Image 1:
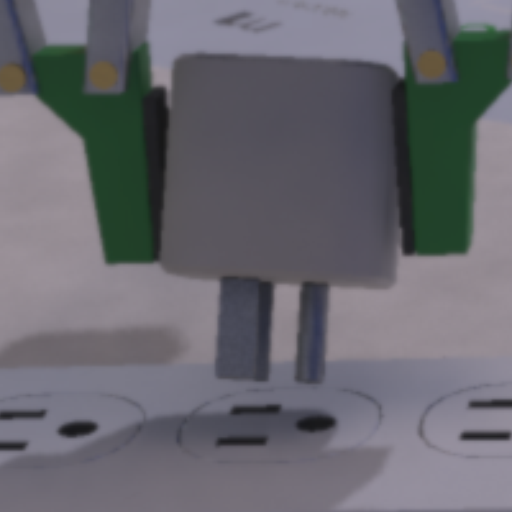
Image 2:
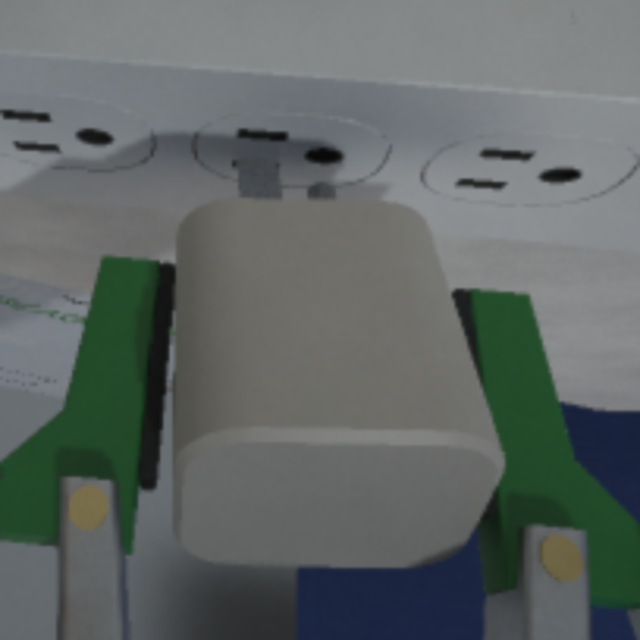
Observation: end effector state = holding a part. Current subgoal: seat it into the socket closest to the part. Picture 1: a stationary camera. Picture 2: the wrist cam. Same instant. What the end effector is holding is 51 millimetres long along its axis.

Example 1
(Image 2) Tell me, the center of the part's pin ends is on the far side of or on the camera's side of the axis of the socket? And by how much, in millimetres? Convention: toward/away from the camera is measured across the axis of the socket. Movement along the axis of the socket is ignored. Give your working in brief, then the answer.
Image 2: tip at (285, 189), socket at (289, 153)
Image 1: tip at (273, 381), socket at (280, 424)
Let g be the gap along the axis, d the offset away from image 2's camera, and s the offset to the right in image 2
s ≈ -0.5 mm
In image 2 it looks 6.0 mm out along the axis: 0.91 g + 0.41 d = 6.0
In image 1 it looks 7.0 mm out along the axis: 0.92 g - 0.39 d - 0.04 s = 7.0
Solving: g = 7.1 mm, d = -1.1 mm
Answer: 1.1 mm to the camera's side
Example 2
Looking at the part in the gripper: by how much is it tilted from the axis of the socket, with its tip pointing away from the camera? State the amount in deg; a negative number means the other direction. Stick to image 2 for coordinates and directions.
23
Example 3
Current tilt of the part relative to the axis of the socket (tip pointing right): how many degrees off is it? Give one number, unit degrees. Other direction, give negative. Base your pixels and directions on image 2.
-7
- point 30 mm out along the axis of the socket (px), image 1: (263, 251)
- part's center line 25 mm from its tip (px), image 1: (282, 227)
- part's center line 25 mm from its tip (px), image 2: (303, 317)
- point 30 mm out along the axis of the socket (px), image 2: (285, 334)
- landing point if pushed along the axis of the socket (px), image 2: (286, 150)
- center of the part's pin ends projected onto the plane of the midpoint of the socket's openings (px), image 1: (277, 421)
